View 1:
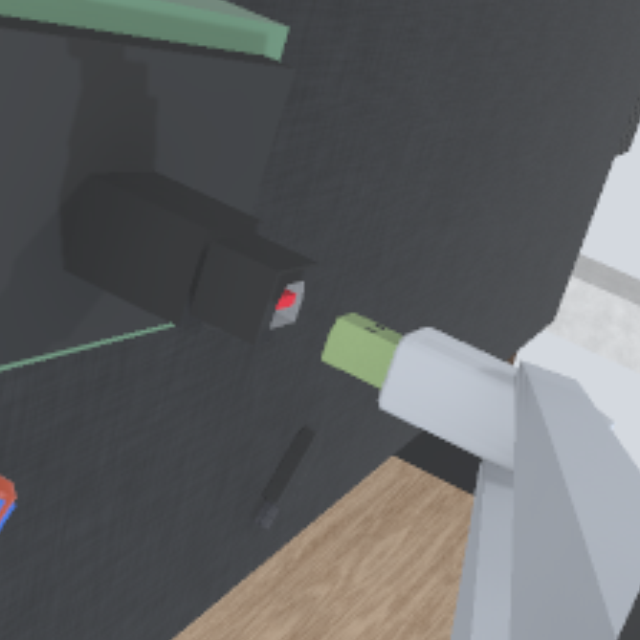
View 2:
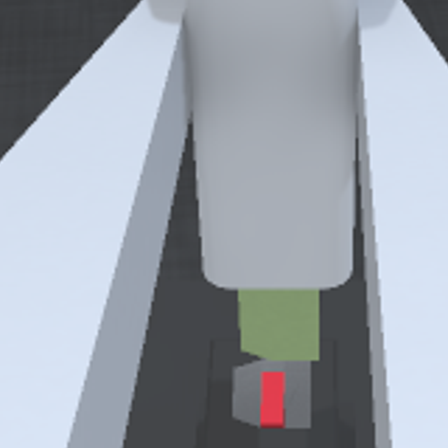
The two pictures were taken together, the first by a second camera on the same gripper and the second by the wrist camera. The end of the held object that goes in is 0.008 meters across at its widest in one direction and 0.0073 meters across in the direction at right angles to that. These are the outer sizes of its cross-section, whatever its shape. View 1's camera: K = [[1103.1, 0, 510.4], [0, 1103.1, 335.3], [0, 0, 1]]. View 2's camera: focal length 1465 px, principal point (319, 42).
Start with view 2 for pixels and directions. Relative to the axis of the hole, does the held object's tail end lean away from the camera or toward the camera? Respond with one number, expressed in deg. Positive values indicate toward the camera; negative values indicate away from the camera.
0.0

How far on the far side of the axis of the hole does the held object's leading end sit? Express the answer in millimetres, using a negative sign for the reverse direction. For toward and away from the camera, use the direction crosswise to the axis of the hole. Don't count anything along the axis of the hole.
-0.2

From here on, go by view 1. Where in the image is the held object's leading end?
(338, 334)

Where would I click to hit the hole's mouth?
(289, 304)

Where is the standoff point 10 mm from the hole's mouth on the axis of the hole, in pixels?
(341, 329)

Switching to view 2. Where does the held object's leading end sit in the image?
(281, 328)

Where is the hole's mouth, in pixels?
(272, 392)

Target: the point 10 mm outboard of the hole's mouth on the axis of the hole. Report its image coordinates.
(270, 325)

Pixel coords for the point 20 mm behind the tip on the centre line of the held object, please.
(277, 175)

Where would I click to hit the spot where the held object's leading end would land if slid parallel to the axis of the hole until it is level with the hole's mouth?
(282, 393)

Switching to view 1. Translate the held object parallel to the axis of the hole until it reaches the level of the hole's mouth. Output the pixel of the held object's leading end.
(286, 310)

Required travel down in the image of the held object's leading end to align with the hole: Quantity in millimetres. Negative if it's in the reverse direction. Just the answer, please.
-1.0
